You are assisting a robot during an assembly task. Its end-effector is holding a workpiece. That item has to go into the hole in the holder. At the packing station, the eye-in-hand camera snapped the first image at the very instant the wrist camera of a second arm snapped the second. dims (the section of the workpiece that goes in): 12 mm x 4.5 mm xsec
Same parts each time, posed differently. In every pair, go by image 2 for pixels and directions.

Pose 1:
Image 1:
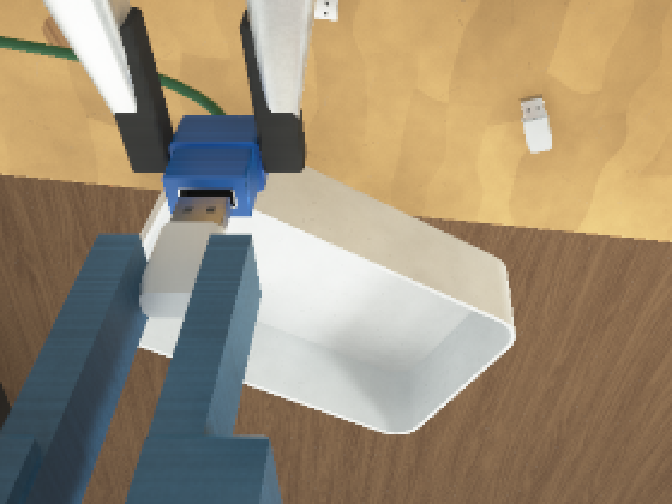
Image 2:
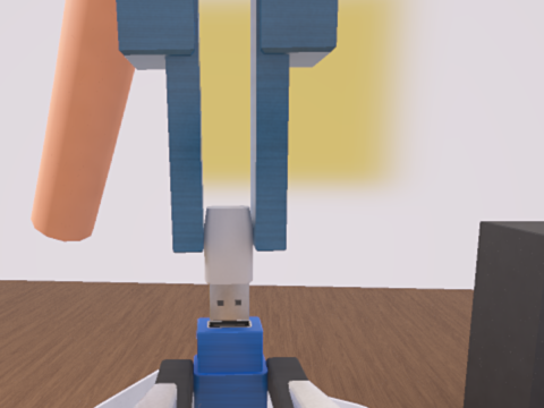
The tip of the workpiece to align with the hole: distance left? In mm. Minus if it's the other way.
0

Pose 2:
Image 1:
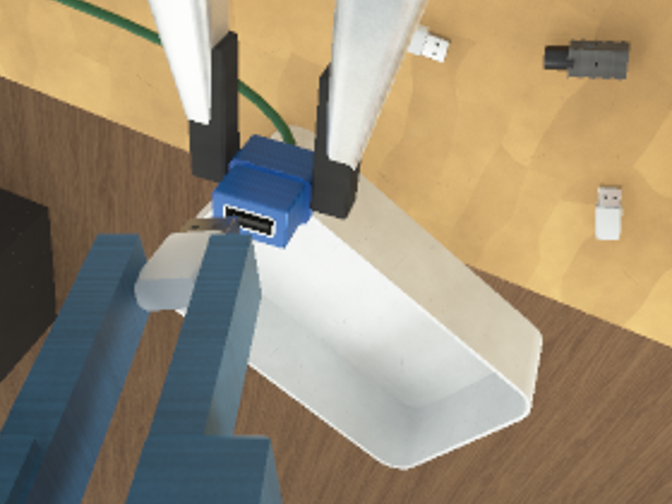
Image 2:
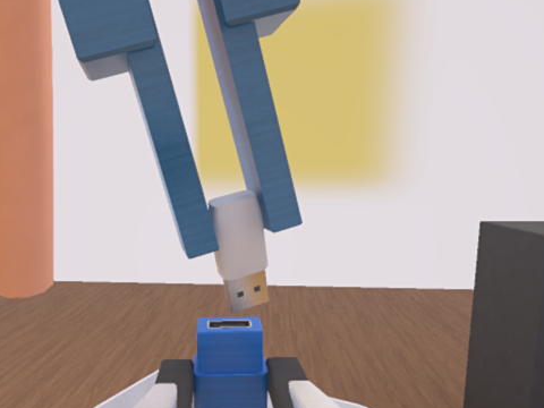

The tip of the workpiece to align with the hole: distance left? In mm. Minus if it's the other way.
6

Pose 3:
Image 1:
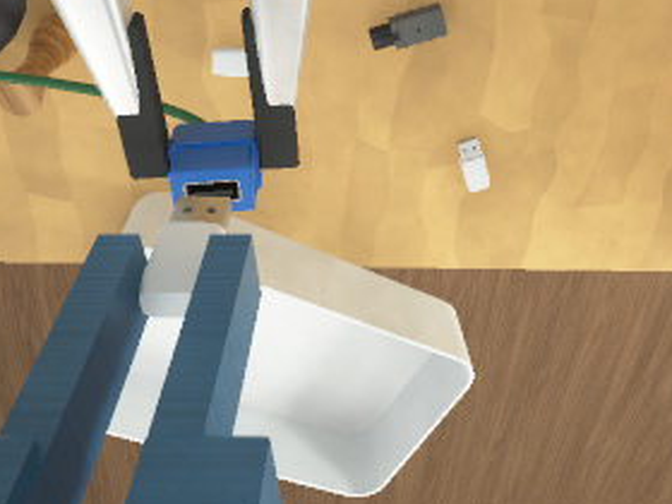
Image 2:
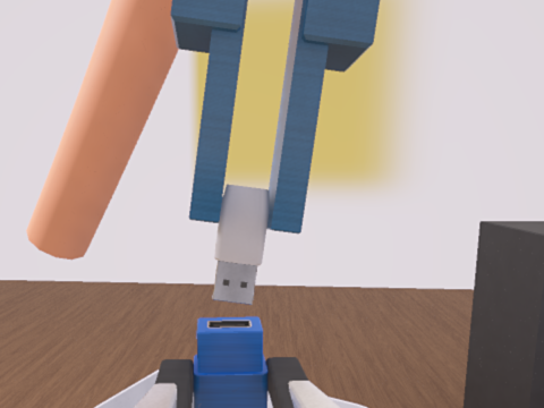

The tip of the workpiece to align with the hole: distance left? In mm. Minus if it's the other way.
1

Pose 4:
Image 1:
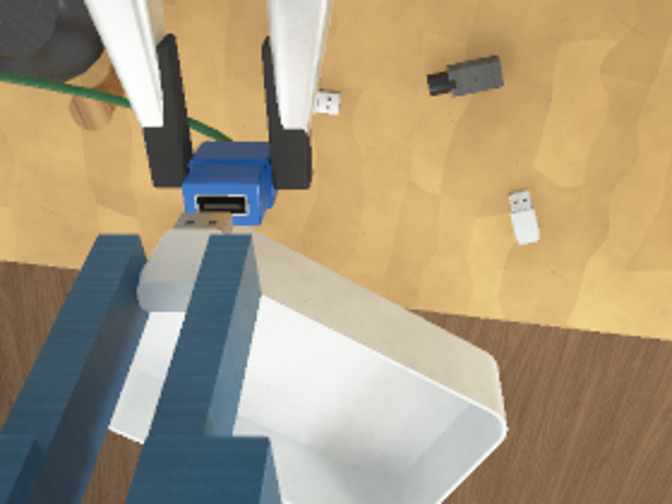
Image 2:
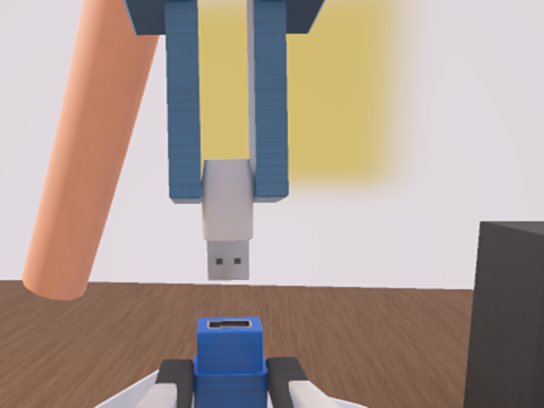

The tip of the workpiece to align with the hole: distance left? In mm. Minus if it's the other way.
0

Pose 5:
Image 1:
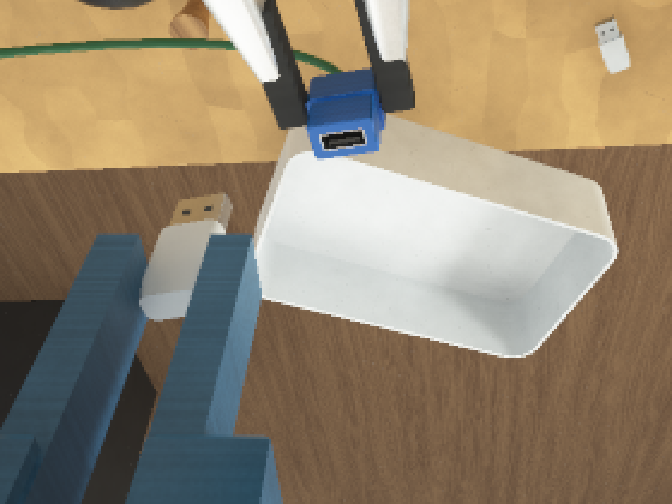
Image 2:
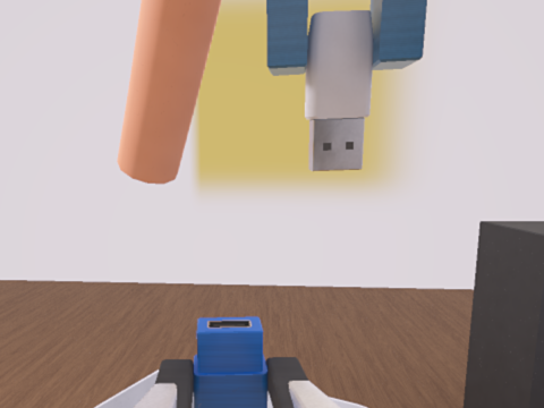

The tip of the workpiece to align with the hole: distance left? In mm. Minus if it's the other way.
28

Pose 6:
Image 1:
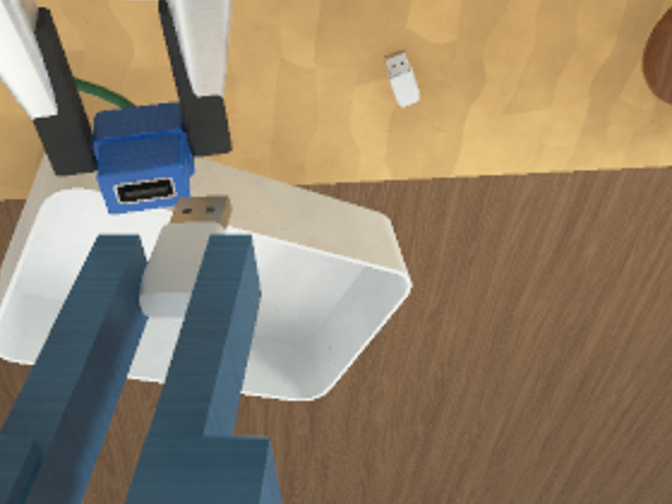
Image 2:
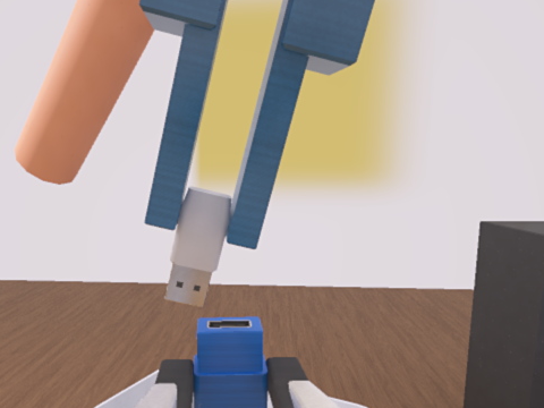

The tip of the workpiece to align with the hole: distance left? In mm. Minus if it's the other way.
-14
